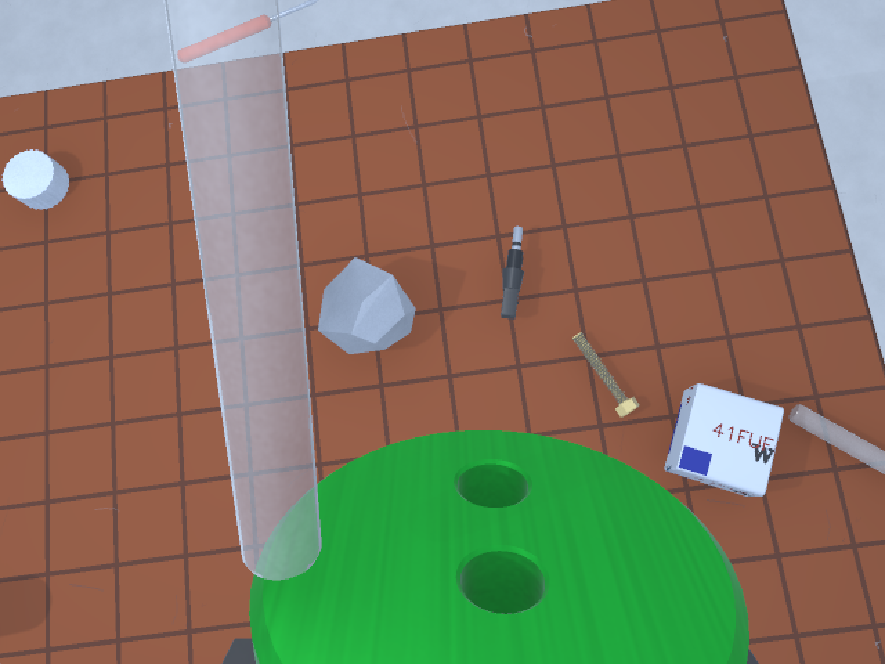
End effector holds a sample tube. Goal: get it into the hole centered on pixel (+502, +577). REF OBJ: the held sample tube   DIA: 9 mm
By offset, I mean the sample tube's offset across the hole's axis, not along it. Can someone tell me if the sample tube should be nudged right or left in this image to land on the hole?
It should be nudged right.
